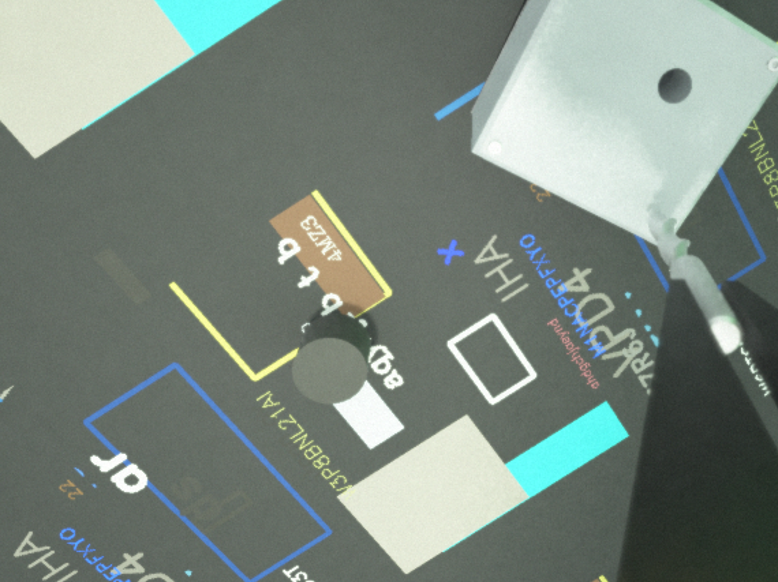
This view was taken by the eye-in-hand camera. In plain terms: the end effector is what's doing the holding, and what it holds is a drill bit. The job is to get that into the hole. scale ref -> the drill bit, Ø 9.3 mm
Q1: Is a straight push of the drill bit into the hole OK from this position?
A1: Not yet. Tilt the drill bit's rear end 5° right and 7° down in the image, pivoting on its leading end. Shift the drill bit 3 mm right and 42 mm up in the image. Then push it straight in.
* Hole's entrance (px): (674, 86)
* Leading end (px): (659, 218)
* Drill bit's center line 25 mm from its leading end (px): (671, 240)
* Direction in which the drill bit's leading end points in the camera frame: [0.01, -0.37, 0.93]
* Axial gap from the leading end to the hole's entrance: 5 mm
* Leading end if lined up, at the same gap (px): (678, 89)
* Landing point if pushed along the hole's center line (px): (656, 213)
